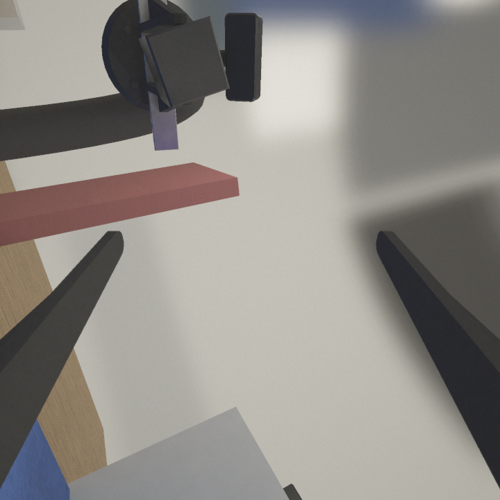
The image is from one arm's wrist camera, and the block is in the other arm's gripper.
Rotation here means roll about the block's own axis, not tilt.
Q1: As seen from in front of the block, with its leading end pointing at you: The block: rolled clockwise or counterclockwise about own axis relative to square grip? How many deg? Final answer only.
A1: counterclockwise, 16 deg
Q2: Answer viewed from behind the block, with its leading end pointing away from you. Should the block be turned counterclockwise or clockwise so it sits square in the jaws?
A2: counterclockwise
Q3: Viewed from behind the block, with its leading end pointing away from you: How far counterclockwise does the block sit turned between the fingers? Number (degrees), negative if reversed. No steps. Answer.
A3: -16
